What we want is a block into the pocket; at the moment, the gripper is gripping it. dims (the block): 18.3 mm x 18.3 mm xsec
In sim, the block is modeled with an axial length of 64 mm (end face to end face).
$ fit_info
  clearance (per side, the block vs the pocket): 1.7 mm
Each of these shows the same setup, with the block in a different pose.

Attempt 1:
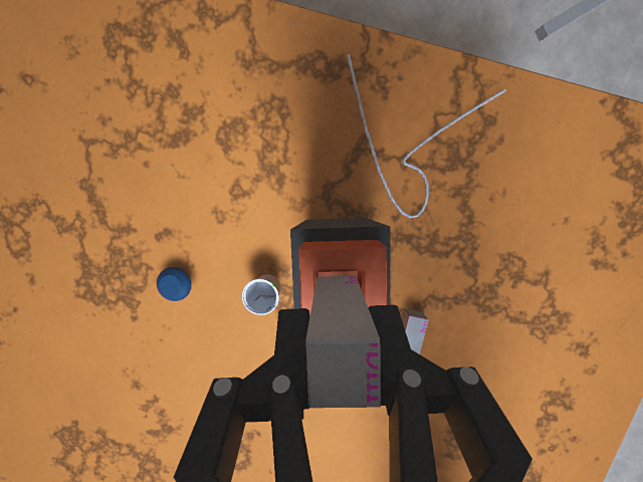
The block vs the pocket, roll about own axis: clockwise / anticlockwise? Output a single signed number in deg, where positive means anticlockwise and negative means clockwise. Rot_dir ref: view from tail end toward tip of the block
0

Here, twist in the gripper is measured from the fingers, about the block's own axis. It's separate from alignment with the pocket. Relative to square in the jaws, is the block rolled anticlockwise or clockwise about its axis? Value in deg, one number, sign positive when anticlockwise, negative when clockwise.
0

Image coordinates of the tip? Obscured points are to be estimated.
(336, 294)

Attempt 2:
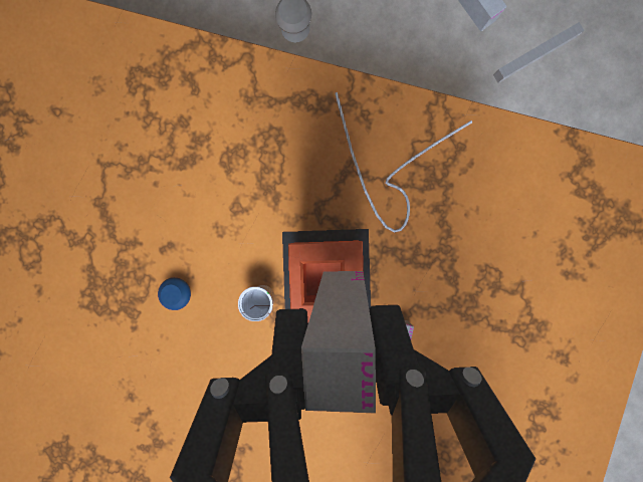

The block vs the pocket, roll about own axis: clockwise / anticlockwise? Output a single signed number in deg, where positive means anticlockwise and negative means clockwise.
0

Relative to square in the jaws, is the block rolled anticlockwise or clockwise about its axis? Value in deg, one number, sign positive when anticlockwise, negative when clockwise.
+1

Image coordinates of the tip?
(343, 289)

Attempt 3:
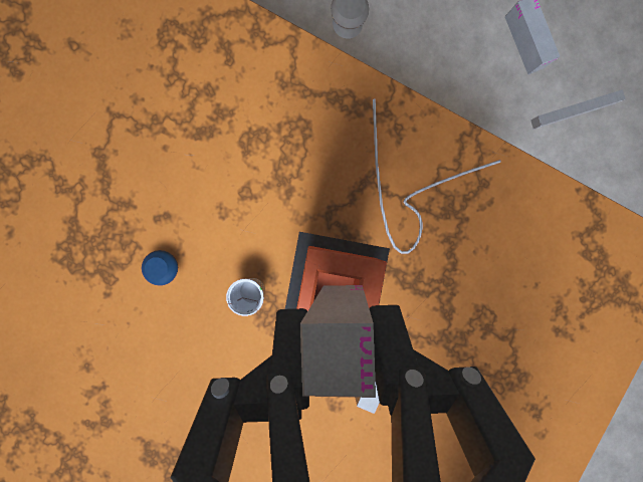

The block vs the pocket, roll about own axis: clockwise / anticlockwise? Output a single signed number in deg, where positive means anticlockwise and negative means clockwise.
+13

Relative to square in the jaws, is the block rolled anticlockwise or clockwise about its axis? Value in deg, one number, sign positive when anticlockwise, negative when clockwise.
0

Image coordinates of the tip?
(343, 304)

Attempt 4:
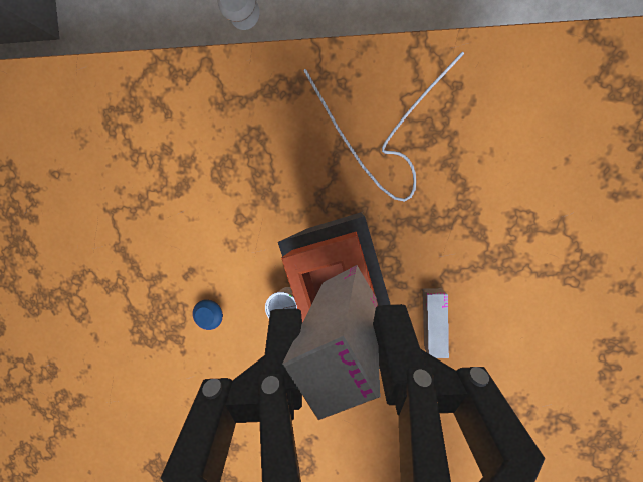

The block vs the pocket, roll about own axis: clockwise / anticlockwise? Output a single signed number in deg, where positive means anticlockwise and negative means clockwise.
+13

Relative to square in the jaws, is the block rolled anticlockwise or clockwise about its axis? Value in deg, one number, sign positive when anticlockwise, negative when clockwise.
+29

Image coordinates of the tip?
(349, 289)

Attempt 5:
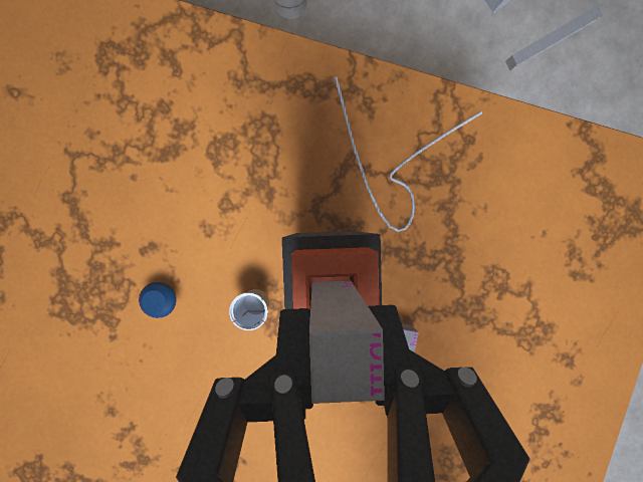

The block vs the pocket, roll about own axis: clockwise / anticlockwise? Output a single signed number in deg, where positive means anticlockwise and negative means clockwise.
0

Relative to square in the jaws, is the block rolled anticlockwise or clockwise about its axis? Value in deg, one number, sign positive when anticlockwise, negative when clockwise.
0

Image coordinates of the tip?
(332, 300)

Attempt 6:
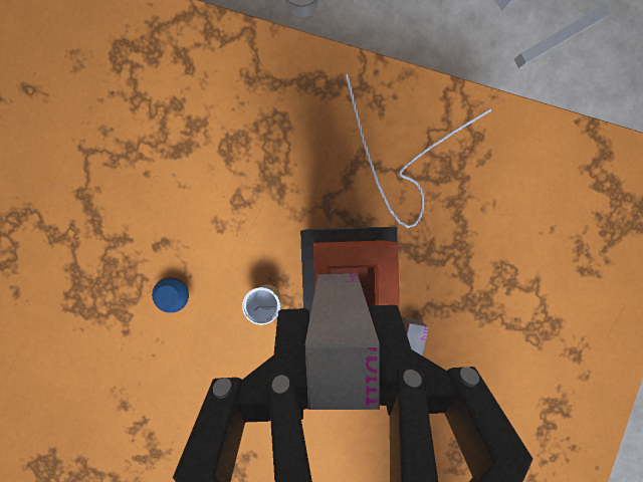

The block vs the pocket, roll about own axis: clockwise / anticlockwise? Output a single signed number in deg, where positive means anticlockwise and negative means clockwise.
0

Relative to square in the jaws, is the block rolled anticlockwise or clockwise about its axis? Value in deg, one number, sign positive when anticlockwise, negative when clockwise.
0

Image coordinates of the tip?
(338, 292)

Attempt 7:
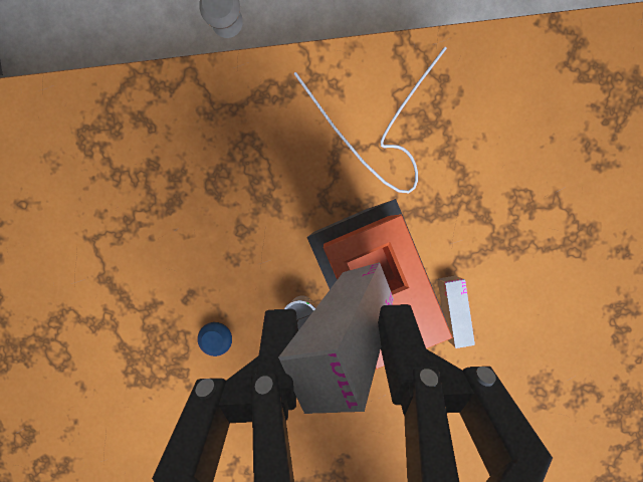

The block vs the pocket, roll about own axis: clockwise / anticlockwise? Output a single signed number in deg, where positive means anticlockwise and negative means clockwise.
-2

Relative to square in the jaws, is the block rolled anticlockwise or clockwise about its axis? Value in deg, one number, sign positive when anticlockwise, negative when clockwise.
+22

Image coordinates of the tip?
(368, 284)

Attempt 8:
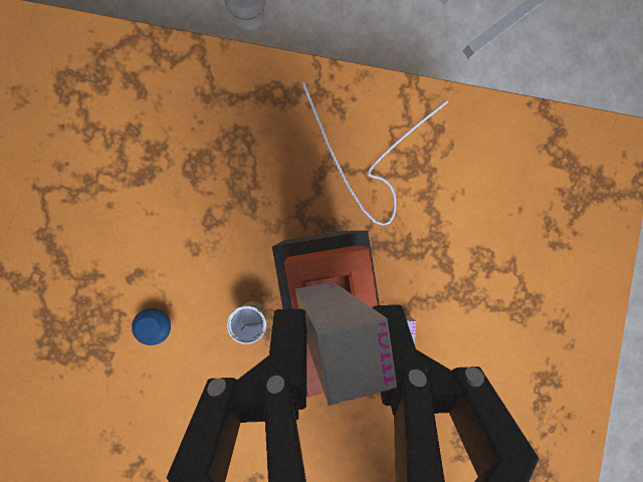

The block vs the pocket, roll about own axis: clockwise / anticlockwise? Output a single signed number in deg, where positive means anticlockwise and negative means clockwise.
-1

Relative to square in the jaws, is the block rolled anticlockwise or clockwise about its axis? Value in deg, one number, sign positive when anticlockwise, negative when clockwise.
+7

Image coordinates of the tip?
(317, 304)
